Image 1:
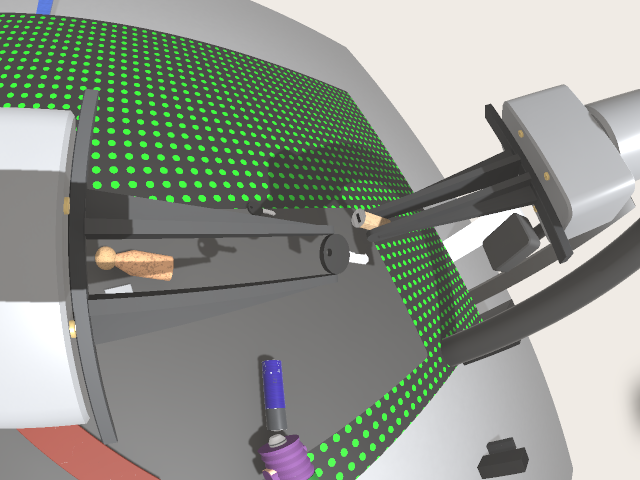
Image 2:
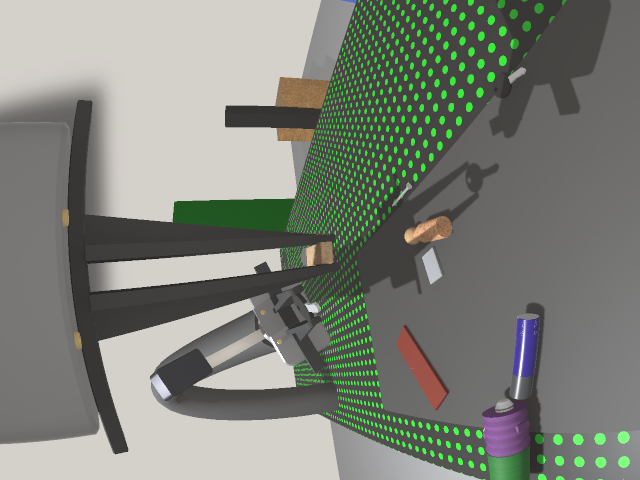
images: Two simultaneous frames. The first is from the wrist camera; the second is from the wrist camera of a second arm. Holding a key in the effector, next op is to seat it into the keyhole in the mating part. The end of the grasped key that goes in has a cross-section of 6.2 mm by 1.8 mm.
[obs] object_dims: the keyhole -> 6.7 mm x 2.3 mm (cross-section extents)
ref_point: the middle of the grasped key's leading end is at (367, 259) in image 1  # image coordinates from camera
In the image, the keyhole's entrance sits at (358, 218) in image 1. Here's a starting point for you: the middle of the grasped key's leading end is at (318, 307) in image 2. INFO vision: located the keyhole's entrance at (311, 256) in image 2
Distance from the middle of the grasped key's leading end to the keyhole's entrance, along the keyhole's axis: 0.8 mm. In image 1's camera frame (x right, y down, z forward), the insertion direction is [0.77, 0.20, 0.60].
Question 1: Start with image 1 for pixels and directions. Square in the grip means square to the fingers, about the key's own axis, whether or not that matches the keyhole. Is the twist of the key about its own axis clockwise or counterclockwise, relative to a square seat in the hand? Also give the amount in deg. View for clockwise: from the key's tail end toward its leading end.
2° clockwise
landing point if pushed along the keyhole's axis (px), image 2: (318, 307)
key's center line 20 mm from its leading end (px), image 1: (345, 255)
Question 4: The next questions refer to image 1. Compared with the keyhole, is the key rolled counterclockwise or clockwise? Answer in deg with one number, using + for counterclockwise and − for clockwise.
-26
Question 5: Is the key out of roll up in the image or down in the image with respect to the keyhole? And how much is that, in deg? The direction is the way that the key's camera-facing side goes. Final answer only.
26° down
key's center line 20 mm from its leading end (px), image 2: (307, 307)
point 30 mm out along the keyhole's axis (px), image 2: (301, 259)
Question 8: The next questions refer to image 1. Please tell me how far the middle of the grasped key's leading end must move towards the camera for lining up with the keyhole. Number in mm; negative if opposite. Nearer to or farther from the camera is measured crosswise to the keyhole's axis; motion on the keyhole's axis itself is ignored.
-16.5
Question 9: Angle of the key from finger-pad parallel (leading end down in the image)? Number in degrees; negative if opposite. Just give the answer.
10
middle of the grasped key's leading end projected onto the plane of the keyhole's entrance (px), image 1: (368, 259)
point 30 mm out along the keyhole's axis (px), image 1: (321, 206)
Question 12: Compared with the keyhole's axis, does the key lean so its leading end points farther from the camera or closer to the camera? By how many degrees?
8° farther
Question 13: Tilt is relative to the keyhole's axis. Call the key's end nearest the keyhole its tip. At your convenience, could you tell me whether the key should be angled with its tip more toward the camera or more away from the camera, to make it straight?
Toward
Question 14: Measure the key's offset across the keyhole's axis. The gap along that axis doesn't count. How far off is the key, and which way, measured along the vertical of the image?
22.7 mm toward the bottom
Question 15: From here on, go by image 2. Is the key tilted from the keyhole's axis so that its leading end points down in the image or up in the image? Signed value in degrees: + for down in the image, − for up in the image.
-5
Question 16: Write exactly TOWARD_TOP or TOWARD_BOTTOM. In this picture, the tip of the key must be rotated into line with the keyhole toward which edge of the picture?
TOWARD_BOTTOM
